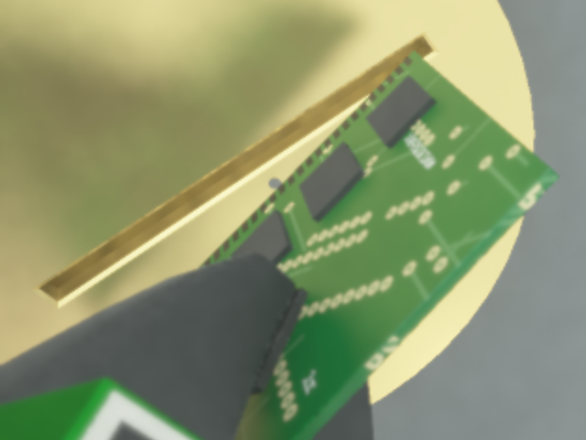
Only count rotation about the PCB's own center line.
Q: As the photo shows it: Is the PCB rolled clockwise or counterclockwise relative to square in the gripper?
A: counterclockwise
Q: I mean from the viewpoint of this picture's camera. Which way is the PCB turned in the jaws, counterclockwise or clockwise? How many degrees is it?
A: 13° counterclockwise
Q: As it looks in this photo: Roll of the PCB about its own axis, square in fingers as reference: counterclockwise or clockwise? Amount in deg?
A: 13° counterclockwise
